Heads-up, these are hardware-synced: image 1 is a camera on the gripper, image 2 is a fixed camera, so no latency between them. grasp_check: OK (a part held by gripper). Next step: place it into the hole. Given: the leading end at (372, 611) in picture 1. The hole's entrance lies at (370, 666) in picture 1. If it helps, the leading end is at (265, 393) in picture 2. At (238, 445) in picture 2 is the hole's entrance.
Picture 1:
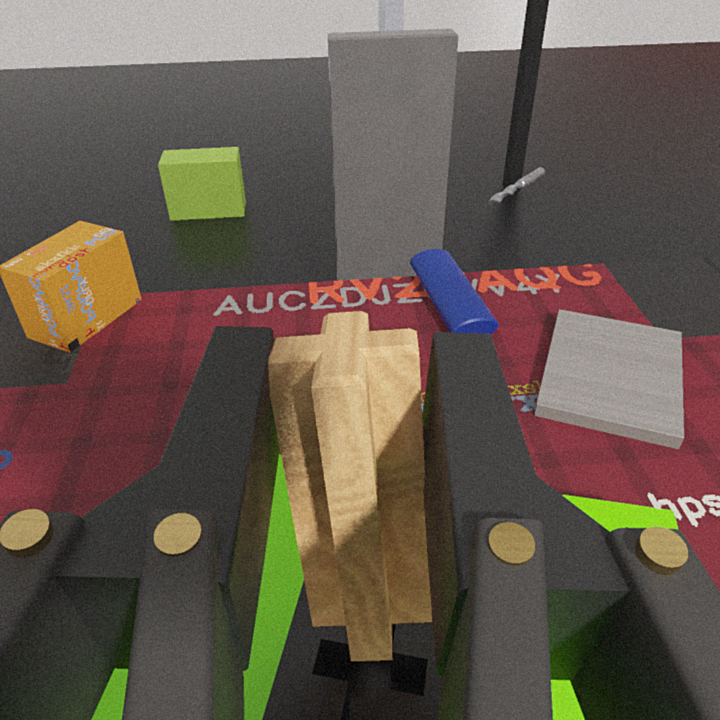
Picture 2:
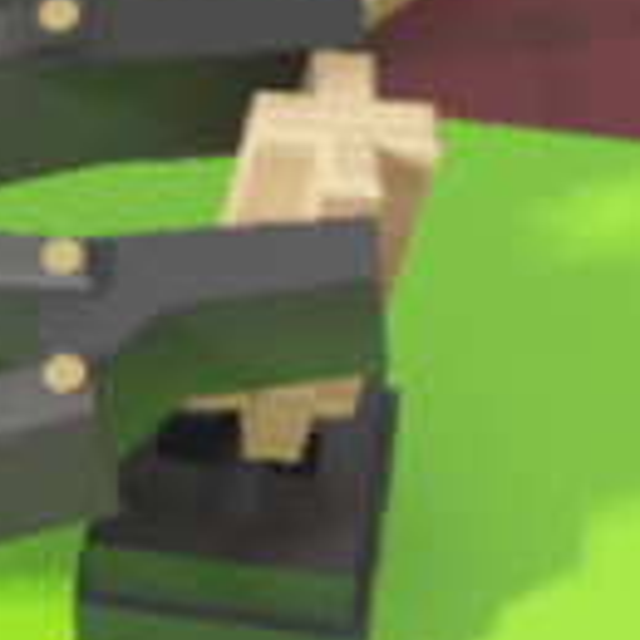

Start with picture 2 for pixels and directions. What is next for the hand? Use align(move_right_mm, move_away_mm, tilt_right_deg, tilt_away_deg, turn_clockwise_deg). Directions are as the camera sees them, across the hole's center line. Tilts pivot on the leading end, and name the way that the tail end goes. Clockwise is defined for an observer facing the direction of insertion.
align(-3.5, 0.3, -10, -5, 10)
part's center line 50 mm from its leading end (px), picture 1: (345, 376)
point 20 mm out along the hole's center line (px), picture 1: (370, 611)
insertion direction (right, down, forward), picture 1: [0.01, 0.78, 0.63]
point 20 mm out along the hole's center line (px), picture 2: (238, 366)
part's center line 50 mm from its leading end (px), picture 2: (340, 148)
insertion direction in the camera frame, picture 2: [0.01, 0.51, 0.86]
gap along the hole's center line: 13.7 mm
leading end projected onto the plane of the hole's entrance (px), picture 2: (265, 447)
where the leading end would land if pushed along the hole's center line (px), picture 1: (372, 649)
